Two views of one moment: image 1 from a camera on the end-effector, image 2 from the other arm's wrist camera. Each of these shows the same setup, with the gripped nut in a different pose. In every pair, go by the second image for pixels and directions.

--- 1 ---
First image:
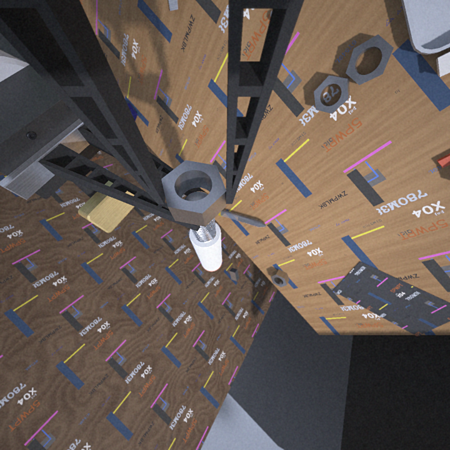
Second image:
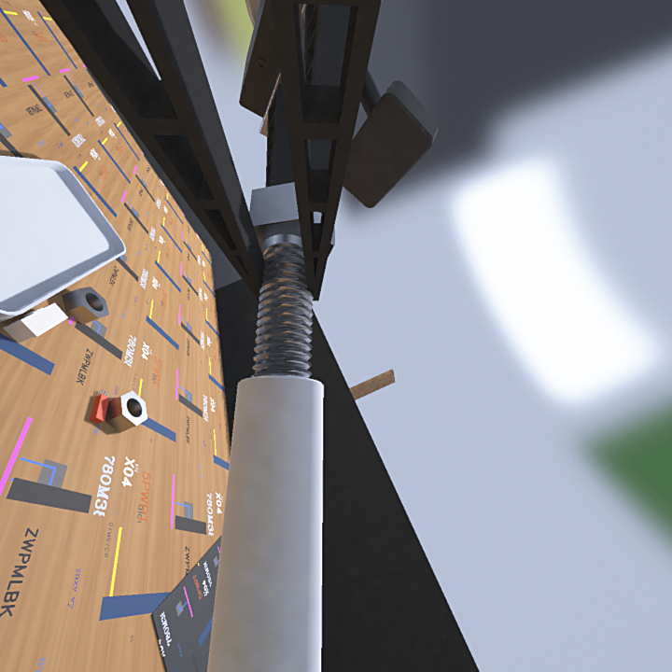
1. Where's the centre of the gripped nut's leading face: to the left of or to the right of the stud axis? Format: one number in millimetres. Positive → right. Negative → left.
0
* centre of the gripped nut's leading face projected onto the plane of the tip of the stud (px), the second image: [288, 256]
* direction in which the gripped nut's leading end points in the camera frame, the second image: [0.01, 0.94, -0.34]

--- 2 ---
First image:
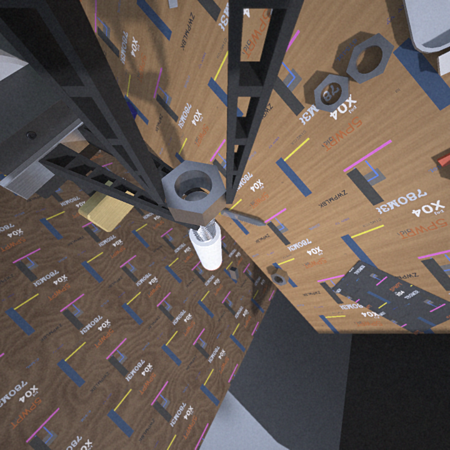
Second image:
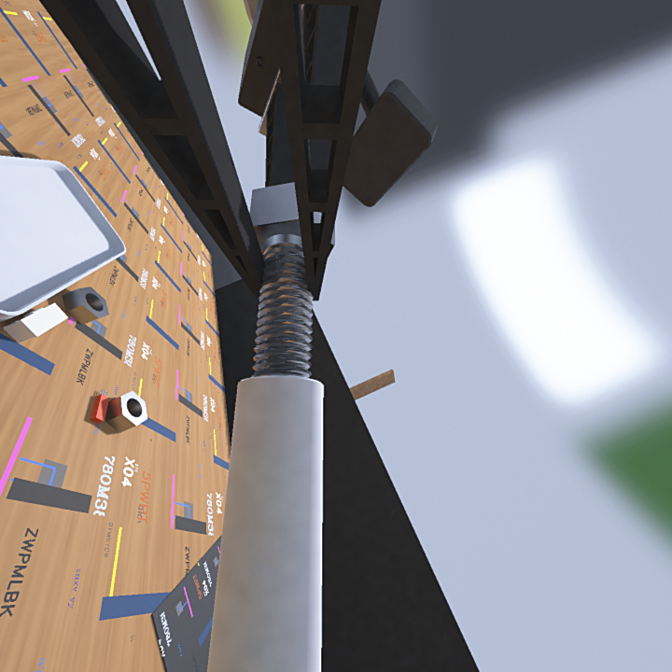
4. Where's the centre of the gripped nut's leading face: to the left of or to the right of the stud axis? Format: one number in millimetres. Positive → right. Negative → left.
0
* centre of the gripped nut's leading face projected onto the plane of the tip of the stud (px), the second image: [288, 257]
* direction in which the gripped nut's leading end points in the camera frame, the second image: [0.01, 0.94, -0.33]

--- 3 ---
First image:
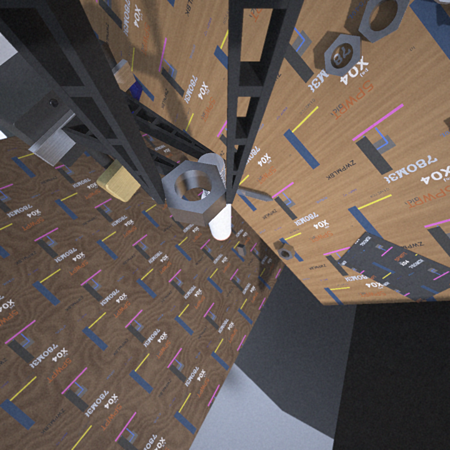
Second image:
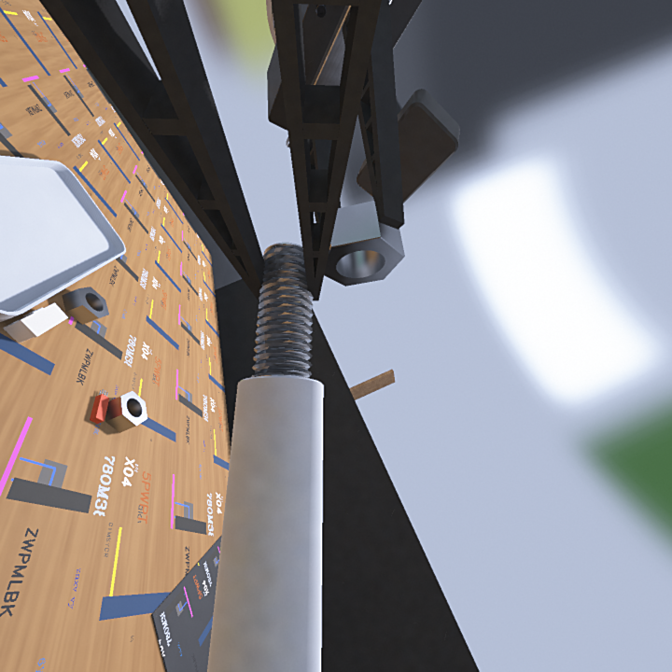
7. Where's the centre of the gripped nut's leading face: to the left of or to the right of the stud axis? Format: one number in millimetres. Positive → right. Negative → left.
29
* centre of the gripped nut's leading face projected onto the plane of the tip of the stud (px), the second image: [360, 268]
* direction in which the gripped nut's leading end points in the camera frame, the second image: [0.09, 0.94, -0.32]

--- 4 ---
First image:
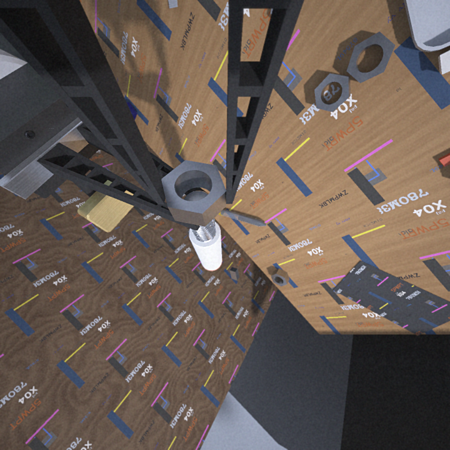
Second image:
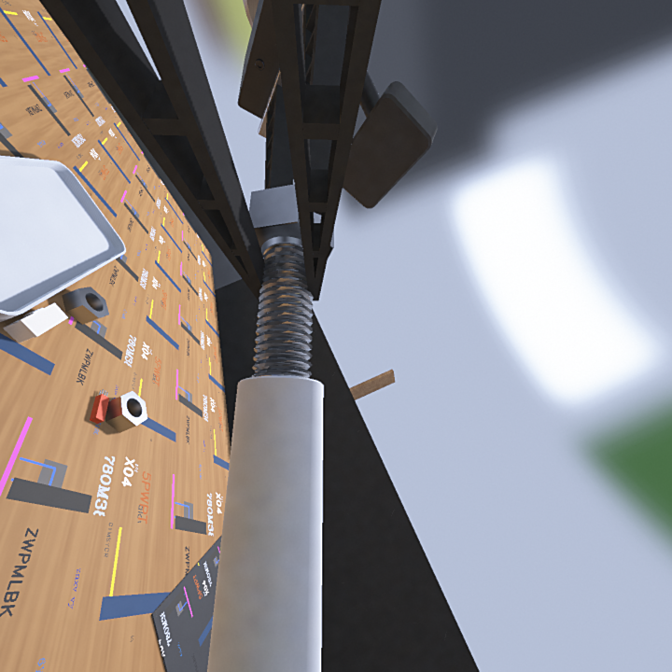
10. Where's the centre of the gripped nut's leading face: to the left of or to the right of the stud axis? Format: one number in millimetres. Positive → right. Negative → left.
0
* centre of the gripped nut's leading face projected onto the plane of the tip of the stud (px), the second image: [287, 256]
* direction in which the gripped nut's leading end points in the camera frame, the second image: [0.01, 0.94, -0.34]

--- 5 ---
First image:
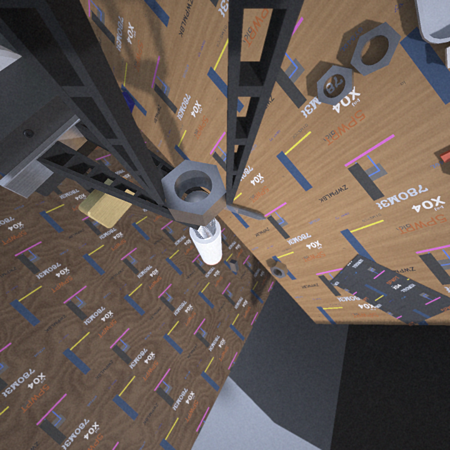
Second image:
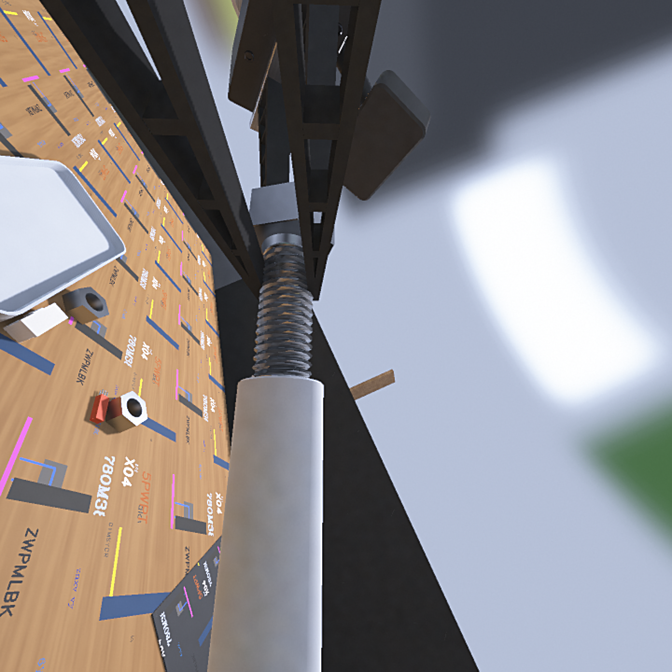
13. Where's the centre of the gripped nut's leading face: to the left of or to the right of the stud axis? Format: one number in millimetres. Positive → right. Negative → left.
0
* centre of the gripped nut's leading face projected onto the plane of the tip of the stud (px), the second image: [288, 256]
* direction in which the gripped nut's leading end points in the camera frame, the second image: [0.01, 0.94, -0.33]
